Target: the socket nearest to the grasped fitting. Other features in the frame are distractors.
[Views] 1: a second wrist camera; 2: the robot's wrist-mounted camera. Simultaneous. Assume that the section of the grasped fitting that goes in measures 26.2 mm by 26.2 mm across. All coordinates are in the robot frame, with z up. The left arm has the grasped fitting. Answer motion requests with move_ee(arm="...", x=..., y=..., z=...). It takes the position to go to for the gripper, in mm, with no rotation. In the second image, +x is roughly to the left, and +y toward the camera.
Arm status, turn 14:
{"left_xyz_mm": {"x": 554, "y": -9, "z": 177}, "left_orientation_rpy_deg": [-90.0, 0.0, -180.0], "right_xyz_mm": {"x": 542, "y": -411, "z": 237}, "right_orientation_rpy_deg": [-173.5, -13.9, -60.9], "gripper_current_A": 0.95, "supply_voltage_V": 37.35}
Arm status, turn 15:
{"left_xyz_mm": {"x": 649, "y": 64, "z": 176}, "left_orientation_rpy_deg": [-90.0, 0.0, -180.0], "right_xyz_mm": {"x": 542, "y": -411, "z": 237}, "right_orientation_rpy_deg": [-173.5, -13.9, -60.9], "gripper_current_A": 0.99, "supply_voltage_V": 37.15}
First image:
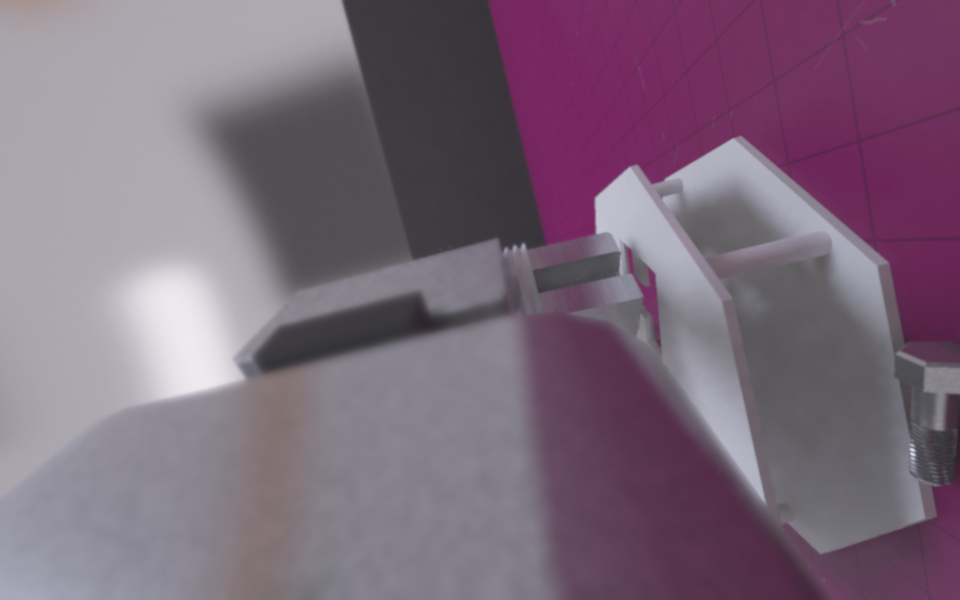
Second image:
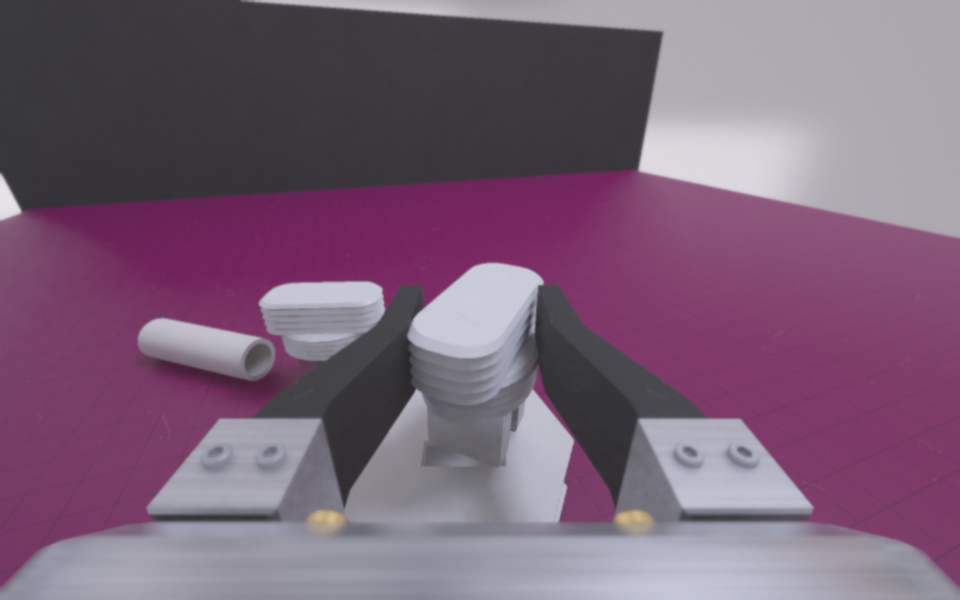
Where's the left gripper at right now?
{"x": 649, "y": 64, "z": 176}
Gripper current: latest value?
0.99 A
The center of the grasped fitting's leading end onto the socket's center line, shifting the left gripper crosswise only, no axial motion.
move_ee(arm="left", x=654, y=61, z=176)
